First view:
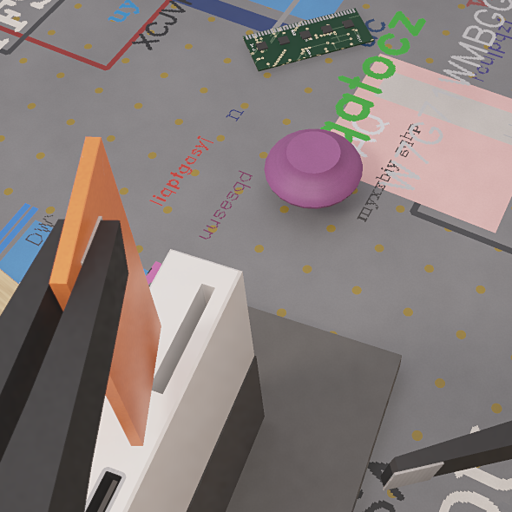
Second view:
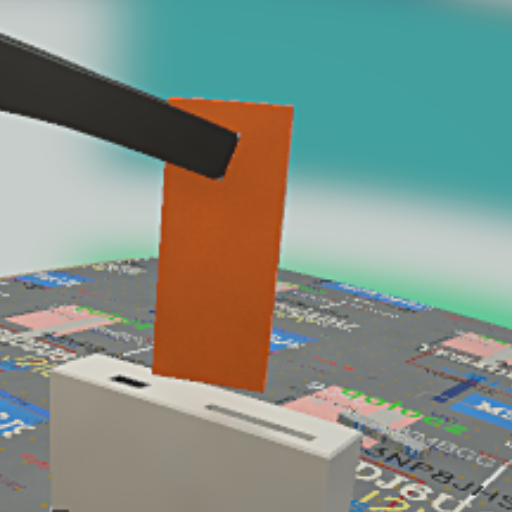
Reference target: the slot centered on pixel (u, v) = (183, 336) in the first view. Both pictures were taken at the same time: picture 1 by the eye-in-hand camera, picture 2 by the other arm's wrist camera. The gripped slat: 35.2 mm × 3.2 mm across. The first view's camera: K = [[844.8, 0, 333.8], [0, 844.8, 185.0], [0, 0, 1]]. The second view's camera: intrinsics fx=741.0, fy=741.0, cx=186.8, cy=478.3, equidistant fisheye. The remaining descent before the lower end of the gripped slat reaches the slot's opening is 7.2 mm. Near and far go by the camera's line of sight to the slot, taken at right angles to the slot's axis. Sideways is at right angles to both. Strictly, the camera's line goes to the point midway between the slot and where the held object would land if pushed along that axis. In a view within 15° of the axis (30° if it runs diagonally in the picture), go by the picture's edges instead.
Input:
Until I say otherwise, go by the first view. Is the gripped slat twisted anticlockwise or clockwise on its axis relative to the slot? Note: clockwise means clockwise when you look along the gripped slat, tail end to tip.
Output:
anticlockwise

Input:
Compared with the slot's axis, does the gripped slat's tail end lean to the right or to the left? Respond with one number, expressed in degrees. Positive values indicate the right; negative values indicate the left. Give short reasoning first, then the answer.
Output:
Tip at (147, 383)
50 mm back along its center line: (111, 292)
If it were straight, that would be at (111, 292)
The difference has a component of 0.0 px to the left
At about 4.56 px/mm, that's 0.0 / 4.56 = 0.0 mm
Its tail end leans asin(0.0 / 50) = 0° that way
Answer: 0

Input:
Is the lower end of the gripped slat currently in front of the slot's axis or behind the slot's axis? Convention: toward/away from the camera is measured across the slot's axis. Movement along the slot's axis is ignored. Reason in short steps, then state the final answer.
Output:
The first view: tip at (147, 383), slot at (183, 336)
The second view: tip at (207, 382), slot at (258, 421)
Let g be the gap along the axis, d the offset away from the first view's camera, and s the offset to the right in the first view
s ≈ -13.5 mm
In the first view it looks -9.3 mm out along the axis: 0.47 g + 0.88 d + 0.05 s = -9.3
In the second view it looks 10.1 mm out along the axis: 0.93 g + 0.1 d - 0.36 s = 10.1
Solving: g = 7.1 mm, d = -13.6 mm
Answer: in front
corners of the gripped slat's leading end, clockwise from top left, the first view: (150, 325), (161, 326), (143, 446), (131, 446)
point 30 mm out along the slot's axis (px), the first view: (168, 284)
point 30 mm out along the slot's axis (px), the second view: (269, 323)
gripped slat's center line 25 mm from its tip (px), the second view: (214, 302)
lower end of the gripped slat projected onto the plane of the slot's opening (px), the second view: (206, 404)
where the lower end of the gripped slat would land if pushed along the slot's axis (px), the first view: (151, 393)
